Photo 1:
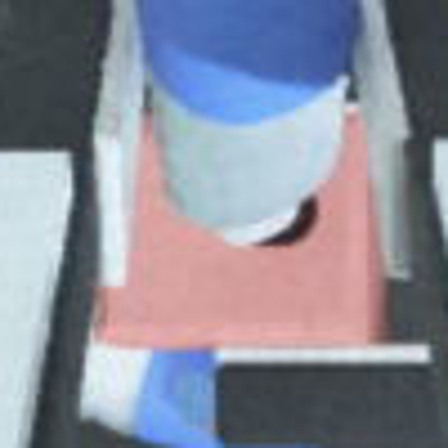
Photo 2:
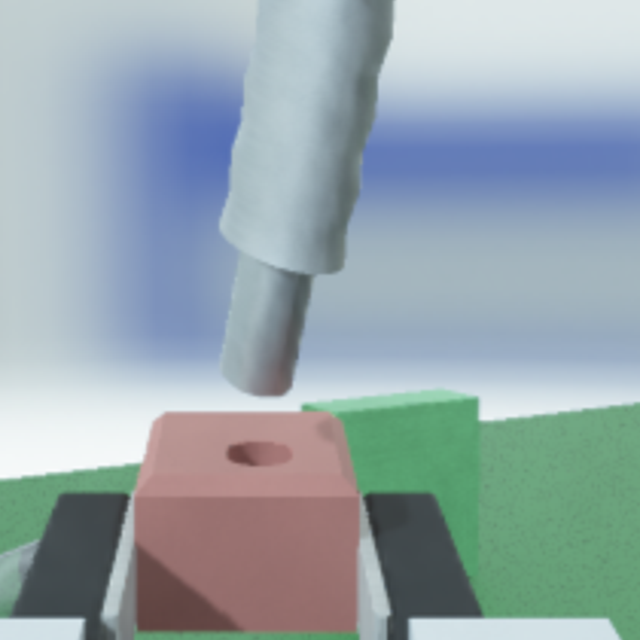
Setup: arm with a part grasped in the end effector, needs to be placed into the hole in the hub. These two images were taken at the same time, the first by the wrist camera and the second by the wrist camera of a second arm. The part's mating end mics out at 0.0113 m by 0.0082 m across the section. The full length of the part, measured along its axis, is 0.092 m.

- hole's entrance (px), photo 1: [271, 210]
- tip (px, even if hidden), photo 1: [253, 206]
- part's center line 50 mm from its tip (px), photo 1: [249, 62]
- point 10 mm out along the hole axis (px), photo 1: [256, 201]
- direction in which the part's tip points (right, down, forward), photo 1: [0.02, 0.46, 0.89]
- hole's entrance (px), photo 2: [259, 452]
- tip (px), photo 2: [254, 380]
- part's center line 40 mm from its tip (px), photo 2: [312, 80]
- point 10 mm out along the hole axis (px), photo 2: [259, 379]
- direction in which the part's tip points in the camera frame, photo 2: [-0.17, 0.90, 0.40]
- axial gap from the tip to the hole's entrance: 9.8 mm
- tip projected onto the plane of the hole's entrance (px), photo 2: [254, 451]
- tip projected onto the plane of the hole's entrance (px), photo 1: [268, 215]
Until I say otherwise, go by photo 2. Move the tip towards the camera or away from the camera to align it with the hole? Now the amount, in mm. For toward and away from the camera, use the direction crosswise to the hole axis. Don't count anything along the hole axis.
towards, 0.4 mm
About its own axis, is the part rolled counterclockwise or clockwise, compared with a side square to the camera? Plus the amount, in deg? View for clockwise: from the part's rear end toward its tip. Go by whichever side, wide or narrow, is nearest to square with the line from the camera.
counterclockwise, 32 deg
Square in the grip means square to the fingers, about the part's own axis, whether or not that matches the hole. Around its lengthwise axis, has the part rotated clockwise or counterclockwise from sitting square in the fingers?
counterclockwise
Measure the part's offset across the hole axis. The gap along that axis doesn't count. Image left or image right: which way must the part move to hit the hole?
Image right
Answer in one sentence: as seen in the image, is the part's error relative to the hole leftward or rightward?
Its error is leftward.
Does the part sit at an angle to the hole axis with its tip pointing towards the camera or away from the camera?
away
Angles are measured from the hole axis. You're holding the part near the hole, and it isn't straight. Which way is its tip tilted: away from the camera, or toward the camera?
away
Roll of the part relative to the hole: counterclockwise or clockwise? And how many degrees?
counterclockwise, 28 deg
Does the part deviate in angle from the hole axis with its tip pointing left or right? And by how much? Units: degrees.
left, 10 deg
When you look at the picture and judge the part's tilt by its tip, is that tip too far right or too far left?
The tip is too far left.
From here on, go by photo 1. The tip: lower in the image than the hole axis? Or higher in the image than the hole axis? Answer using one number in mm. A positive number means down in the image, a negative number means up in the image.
0.6
